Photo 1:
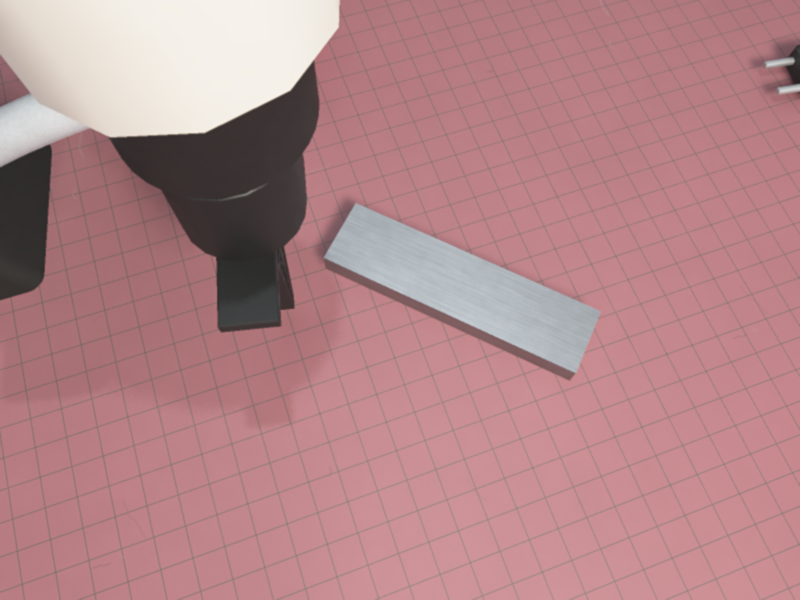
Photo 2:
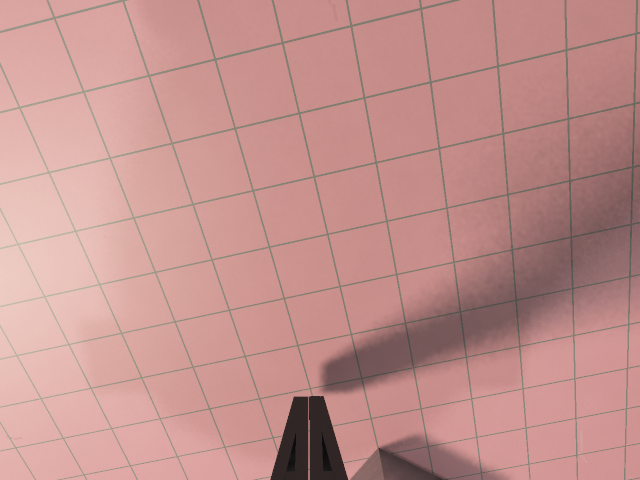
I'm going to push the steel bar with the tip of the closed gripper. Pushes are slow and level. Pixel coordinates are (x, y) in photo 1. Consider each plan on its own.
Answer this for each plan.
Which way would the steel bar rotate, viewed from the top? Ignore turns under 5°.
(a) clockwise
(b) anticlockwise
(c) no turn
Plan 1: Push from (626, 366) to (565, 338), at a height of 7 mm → c
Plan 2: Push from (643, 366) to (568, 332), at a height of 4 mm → c
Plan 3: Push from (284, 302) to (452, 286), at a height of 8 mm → a
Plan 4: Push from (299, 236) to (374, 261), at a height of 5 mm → c
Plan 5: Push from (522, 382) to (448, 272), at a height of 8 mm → b
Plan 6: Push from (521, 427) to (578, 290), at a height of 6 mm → b
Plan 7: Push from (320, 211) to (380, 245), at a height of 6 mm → c
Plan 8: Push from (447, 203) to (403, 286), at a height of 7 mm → b
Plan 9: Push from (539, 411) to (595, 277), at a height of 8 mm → b
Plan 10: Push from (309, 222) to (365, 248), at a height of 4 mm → c
